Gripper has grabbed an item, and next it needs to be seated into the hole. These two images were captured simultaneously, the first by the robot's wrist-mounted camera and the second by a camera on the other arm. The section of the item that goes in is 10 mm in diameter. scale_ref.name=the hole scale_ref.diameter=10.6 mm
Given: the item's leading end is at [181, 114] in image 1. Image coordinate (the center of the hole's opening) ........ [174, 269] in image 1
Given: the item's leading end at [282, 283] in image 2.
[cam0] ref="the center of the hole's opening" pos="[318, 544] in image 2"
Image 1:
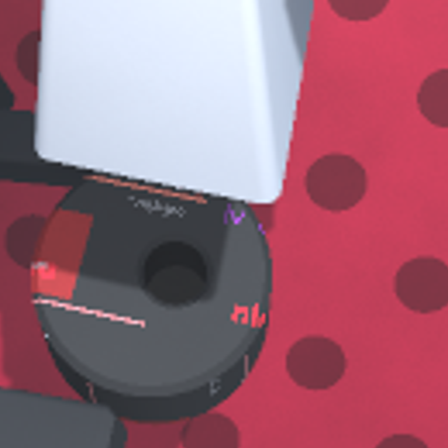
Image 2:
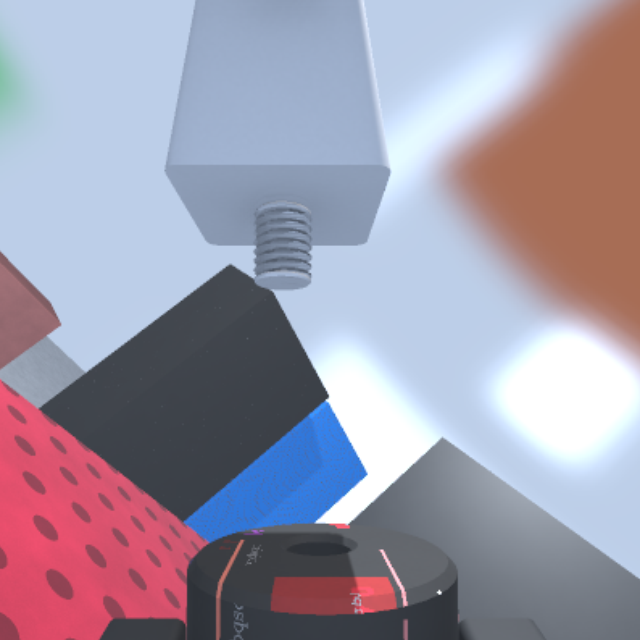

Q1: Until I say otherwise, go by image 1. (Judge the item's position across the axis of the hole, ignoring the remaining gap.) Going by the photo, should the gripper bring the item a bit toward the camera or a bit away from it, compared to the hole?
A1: A bit toward the camera, 5.6 mm.
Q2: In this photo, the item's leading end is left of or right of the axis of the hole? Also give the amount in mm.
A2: 2.3 mm right
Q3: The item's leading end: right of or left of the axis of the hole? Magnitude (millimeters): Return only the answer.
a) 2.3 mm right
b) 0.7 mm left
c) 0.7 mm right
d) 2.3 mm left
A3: a
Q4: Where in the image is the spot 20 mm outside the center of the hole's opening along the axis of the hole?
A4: [171, 220]
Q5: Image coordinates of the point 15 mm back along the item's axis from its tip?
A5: [178, 59]
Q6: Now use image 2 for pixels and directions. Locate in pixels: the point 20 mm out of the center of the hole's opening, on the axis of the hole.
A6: [318, 421]
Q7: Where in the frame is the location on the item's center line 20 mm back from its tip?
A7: [283, 167]
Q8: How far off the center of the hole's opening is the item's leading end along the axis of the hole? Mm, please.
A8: 43.2 mm
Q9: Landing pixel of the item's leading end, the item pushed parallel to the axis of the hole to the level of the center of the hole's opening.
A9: [282, 543]
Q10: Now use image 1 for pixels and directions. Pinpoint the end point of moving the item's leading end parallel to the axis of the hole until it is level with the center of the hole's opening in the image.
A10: [186, 236]
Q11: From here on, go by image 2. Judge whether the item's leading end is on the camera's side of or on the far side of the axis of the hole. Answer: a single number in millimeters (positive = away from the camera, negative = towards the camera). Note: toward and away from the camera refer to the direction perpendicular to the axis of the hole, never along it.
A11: 0.8
